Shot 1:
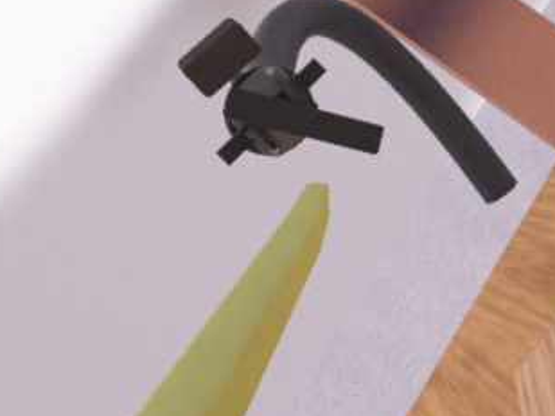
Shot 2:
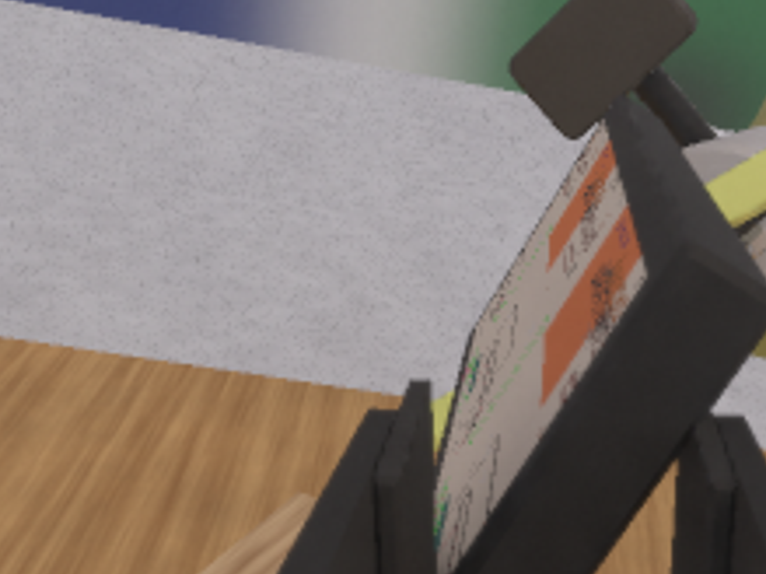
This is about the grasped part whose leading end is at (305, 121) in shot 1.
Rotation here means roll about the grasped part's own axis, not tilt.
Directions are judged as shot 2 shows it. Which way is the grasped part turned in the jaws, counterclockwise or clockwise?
Clockwise

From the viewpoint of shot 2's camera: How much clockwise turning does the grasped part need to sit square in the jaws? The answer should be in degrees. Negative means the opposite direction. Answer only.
-31

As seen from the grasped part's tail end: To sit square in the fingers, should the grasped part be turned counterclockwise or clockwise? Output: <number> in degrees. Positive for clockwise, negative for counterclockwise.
-31
